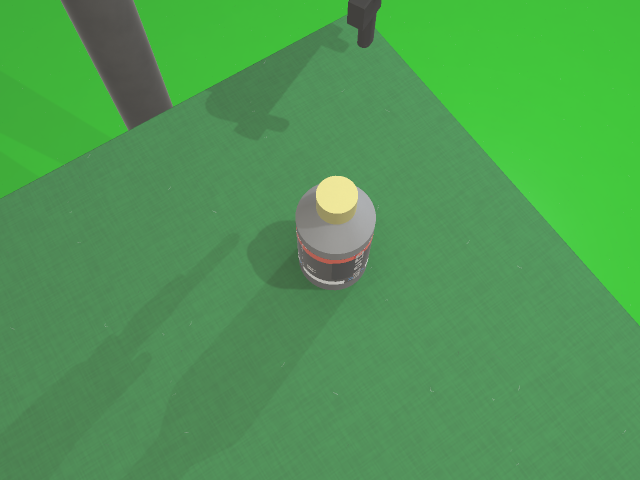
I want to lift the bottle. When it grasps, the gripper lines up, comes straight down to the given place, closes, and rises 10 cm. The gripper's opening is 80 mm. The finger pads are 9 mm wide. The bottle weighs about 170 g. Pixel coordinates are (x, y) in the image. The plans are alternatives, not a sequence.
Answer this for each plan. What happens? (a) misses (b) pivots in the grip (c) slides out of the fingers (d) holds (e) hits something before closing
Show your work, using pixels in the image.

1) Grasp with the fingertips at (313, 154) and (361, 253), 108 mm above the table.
Way in: clear.
The fingers overlap it by 9 mm from their tips.
Width at the pads: 27 mm
Once gripped, the pads press on it about 5° from head-on.
Weight: about 170 g
Center of mass: (334, 234), 1 mm horizontally from the middle of where it's gripped
The pads can hold that.
Answer: d

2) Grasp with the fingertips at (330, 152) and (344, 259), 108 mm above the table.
Way in: clear.
The fingers overlap it by 9 mm from their tips.
Width at the pads: 27 mm
Once gripped, the pads press on it head-on.
Weight: about 170 g
Center of mass: (334, 234), 1 mm horizontally from the middle of where it's gripped
The pads can hold that.
Answer: d

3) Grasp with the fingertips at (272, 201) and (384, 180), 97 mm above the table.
Way in: clear.
The fingers overlap it by 20 mm from their tips.
They meet a corner or a slope.
That's too steep for friction to hold.
Answer: c

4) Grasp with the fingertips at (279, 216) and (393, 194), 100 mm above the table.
Way in: clear.
The fingers overlap it by 17 mm from their tips.
Width at the pads: 27 mm
Once gripped, the pads press on it head-on.
Weight: about 170 g
Center of mass: (334, 234), 1 mm horizontally from the middle of where it's gripped
The pads can hold that.
Answer: d

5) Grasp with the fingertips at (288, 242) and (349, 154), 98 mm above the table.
Way in: clear.
The fingers overlap it by 19 mm from their tips.
They meet a corner or a slope.
That's too steep for friction to hold.
Answer: c

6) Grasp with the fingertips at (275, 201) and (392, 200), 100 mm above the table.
Way in: clear.
The fingers overlap it by 17 mm from their tips.
Width at the pads: 27 mm
Once gripped, the pads press on it about 10° from head-on.
Weight: about 170 g
Center of mass: (334, 234), 3 mm horizontally from the middle of where it's gripped
The pads can hold that.
Answer: d
